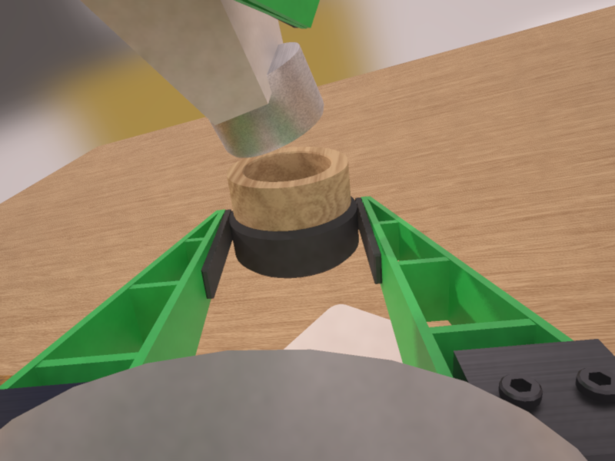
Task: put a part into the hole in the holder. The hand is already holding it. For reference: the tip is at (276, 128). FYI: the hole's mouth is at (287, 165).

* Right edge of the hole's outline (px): (330, 160)
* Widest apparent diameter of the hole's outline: 88 px
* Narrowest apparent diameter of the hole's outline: 28 px
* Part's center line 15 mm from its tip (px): (241, 59)
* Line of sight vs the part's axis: 70.8°
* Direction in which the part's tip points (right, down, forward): [0.39, 0.76, 0.52]
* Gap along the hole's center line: 14.7 mm
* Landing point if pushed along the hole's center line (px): (284, 195)

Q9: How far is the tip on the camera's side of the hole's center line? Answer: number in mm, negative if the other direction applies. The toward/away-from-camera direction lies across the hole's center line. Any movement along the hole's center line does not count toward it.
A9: 20.3

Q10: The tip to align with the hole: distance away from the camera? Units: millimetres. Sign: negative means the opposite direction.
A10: 20.3

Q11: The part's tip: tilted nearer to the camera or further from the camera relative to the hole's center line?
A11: Further

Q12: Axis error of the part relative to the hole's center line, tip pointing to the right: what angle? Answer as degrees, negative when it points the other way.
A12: 18.2

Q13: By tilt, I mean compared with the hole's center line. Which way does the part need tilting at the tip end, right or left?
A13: Left
